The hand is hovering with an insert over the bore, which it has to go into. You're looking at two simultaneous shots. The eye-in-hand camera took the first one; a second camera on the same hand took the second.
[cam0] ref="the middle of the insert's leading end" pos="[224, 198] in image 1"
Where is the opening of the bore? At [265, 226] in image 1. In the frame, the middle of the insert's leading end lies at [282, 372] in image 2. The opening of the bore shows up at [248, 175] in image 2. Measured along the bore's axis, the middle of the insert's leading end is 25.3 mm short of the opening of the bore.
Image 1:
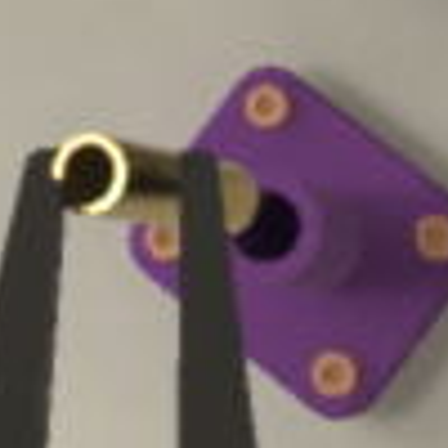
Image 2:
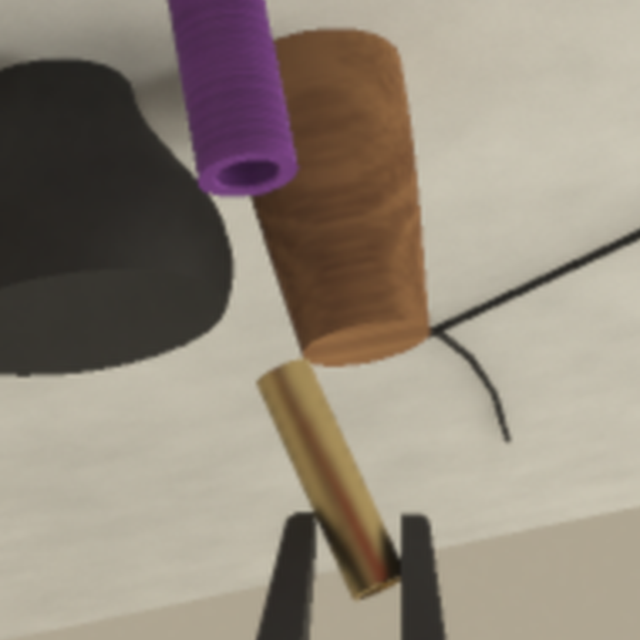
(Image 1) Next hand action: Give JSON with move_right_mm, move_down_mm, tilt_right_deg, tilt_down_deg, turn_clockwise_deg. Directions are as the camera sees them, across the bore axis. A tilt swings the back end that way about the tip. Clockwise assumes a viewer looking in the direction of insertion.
{"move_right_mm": -0.1, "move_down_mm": 1.3, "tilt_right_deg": 13, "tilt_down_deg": 1, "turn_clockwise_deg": 0}
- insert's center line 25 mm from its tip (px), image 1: [104, 176]
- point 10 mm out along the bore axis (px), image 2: [261, 250]
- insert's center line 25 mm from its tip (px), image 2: [370, 565]
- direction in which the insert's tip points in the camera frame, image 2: [-0.42, -0.86, 0.28]
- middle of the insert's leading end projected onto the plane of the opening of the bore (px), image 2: [247, 179]
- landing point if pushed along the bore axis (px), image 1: [266, 213]
